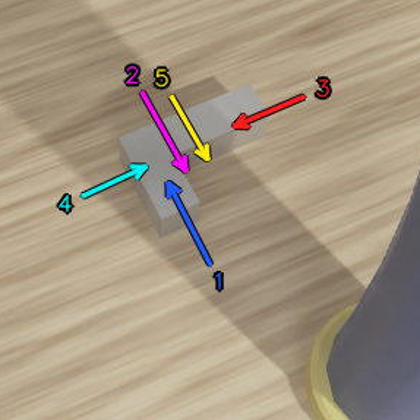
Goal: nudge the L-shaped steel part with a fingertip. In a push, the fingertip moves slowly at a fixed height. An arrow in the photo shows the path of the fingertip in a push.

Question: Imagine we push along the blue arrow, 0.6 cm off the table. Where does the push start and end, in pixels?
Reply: From (210, 263) to (168, 183)

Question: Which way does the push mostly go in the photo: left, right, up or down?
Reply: up

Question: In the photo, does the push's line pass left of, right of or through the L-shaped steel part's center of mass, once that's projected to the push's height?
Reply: Left of it

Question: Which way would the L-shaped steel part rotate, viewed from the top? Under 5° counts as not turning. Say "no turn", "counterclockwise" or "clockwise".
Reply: clockwise
